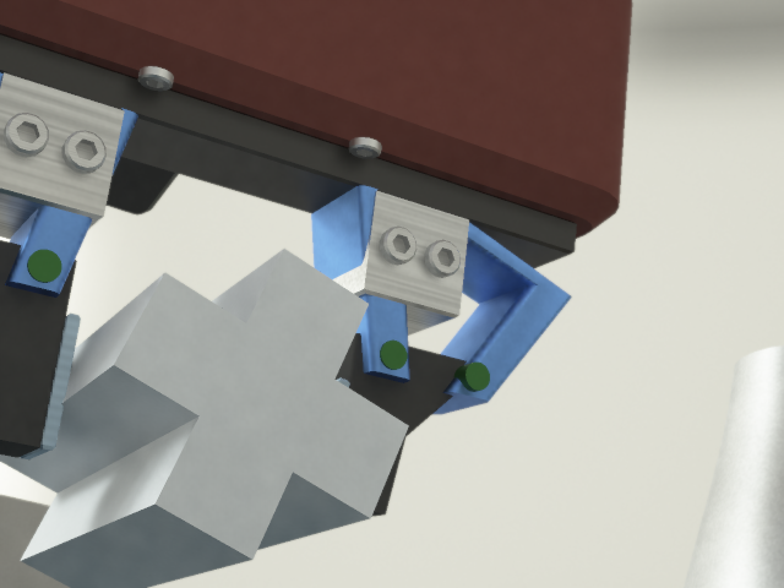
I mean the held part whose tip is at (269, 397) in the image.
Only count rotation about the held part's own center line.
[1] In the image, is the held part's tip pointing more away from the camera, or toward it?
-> Toward

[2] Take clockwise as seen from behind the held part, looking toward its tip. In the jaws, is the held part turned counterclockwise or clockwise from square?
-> Counterclockwise

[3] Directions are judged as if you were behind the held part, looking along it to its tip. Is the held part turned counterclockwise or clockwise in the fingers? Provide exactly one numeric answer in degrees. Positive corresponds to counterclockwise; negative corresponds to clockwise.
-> 19

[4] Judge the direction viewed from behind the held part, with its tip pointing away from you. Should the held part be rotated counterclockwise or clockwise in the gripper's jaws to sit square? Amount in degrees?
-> Clockwise, 19°
